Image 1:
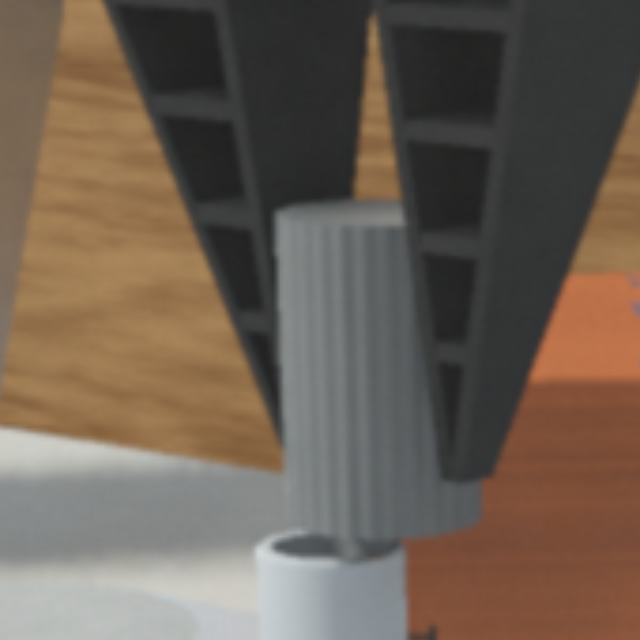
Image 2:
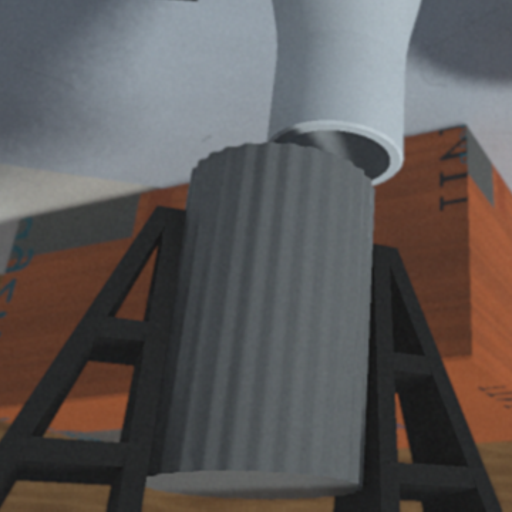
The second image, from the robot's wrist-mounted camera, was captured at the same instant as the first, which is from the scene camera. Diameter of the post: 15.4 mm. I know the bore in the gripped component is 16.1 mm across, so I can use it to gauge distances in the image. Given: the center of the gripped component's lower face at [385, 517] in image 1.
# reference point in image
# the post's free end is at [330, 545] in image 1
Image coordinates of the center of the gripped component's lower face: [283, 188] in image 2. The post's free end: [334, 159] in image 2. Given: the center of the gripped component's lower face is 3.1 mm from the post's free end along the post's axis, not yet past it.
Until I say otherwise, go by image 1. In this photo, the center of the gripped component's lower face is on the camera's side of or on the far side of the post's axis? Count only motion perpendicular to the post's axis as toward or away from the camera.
Camera's side
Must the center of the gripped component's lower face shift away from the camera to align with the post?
Yes
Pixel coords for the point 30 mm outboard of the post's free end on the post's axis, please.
[321, 254]
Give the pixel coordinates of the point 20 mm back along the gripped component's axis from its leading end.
[380, 323]
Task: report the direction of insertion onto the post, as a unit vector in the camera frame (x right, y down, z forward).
[0.00, 0.94, 0.33]
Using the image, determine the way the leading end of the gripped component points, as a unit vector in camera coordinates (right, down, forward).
[0.00, 0.94, 0.33]
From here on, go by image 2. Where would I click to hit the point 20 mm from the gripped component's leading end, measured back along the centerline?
[265, 366]
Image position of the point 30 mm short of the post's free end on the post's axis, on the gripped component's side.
[315, 436]
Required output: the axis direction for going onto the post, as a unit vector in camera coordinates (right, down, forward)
[0.00, -0.87, 0.49]
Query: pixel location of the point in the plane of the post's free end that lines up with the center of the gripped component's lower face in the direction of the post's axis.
[286, 164]
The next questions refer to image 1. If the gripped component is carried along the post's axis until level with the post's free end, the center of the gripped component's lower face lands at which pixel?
[385, 546]
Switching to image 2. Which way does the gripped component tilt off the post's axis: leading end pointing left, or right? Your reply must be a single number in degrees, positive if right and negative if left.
0.0
